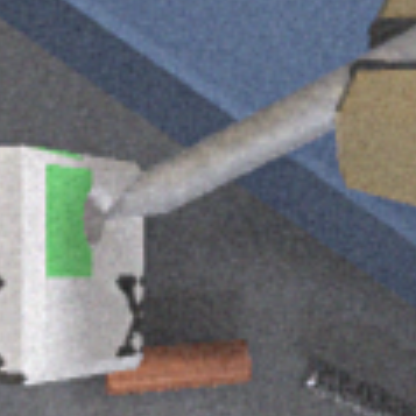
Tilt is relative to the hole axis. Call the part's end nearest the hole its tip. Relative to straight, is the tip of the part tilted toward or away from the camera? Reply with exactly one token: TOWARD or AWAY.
AWAY
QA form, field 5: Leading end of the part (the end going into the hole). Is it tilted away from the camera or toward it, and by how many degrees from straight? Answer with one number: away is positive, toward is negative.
12°
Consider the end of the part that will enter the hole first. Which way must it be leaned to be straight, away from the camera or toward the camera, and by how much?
Toward the camera, 12°
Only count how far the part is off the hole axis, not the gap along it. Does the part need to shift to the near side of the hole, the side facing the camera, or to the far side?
far
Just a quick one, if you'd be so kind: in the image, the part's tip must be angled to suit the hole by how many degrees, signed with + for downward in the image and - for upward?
-20°
